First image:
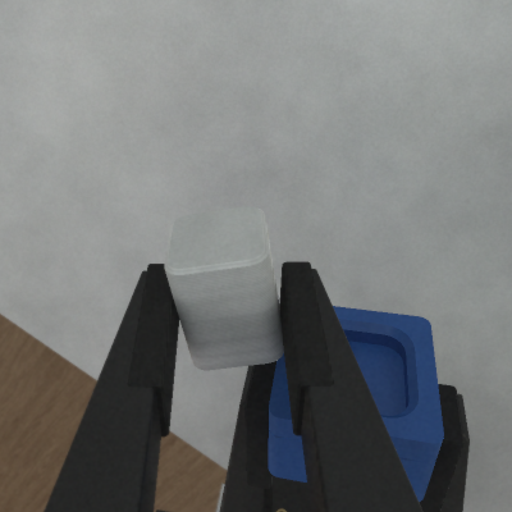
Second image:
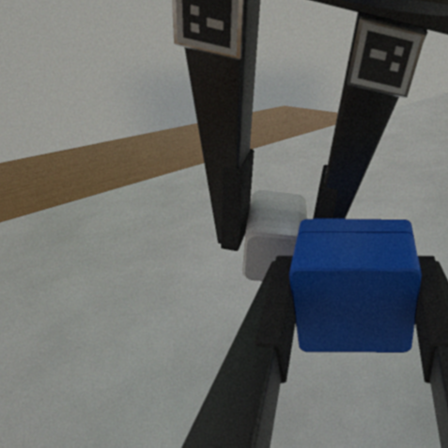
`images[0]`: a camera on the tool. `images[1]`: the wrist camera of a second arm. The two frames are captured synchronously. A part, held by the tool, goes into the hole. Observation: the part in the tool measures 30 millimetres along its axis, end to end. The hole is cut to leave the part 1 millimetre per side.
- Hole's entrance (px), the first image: [355, 362]
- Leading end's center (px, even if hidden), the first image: [238, 334]
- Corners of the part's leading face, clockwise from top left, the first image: [199, 312], [275, 302], [282, 361], [196, 371]
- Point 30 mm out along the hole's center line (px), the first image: [370, 264]
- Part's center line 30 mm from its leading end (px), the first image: [216, 236]
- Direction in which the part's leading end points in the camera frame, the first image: [0.18, 0.82, 0.54]
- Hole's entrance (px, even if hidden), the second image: [355, 262]
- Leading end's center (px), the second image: [275, 260]
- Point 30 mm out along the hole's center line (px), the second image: [356, 213]
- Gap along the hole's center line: 2.3 mm
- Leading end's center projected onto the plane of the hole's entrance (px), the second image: [274, 265]
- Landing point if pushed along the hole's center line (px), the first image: [238, 341]
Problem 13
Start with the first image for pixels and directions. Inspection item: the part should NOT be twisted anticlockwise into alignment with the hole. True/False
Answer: True
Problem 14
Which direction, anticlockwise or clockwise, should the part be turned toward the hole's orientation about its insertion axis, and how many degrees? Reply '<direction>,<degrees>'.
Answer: clockwise,12.3
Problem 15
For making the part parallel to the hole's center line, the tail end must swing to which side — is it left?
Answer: No
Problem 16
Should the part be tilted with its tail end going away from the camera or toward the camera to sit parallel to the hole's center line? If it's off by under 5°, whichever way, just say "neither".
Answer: neither
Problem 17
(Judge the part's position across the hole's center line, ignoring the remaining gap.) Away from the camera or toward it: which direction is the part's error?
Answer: Away from the camera.
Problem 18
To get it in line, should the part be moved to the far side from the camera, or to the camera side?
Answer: To the camera side, 3.4 mm.
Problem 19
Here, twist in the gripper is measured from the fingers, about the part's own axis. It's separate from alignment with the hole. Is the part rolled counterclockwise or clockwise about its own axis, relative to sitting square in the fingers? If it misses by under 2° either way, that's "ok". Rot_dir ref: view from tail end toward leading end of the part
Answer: ok
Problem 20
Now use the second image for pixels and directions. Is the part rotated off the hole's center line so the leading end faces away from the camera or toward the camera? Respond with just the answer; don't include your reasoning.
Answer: Toward
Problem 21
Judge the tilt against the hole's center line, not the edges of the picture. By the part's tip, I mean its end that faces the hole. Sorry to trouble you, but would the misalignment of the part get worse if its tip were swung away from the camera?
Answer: No
